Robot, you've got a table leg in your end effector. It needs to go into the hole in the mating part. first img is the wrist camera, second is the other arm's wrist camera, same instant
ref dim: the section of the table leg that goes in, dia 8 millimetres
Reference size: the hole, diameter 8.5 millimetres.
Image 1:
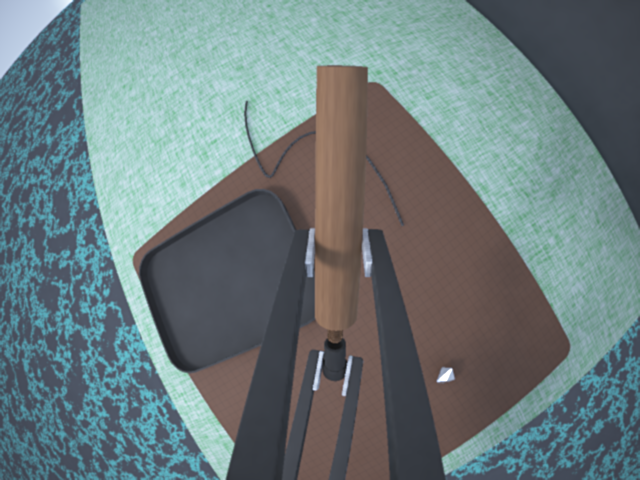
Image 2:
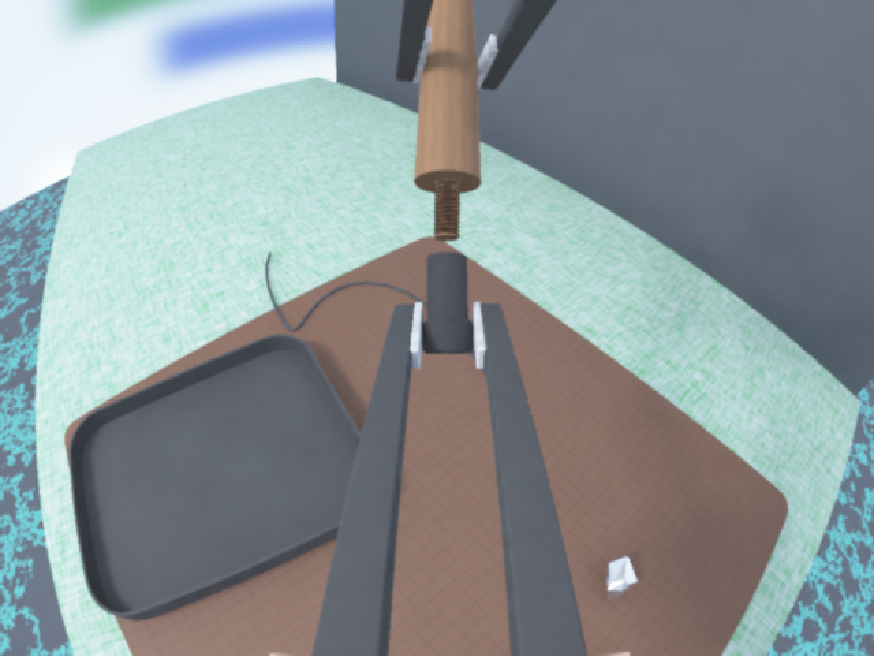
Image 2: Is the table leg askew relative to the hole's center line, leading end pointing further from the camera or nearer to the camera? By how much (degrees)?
Further, 0.6 degrees
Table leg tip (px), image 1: (335, 337)
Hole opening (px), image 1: (335, 343)
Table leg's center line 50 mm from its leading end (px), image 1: (338, 260)
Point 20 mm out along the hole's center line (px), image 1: (335, 318)
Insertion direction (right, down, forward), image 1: [0.04, 0.84, 0.54]
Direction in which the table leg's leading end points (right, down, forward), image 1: [0.01, 0.83, 0.56]
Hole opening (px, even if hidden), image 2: (446, 256)
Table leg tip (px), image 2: (446, 238)
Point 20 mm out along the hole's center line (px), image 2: (445, 191)
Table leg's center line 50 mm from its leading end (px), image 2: (448, 93)
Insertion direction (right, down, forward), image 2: [0.01, 1.00, -0.05]
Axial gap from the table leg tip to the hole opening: 5.4 mm
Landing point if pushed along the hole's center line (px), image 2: (446, 256)
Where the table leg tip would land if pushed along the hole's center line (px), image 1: (335, 343)
